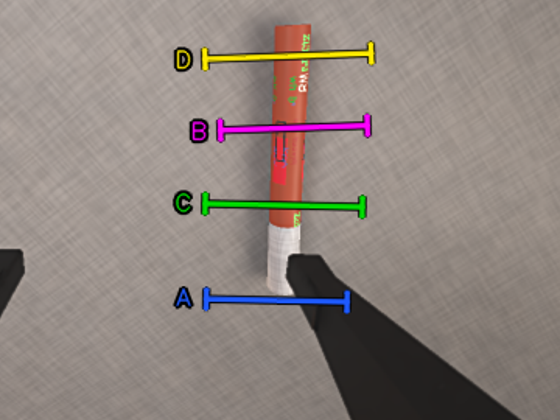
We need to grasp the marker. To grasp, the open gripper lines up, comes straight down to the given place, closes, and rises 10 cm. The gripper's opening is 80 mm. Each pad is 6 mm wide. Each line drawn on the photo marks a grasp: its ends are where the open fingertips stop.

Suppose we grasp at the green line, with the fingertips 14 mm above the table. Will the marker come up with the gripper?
No
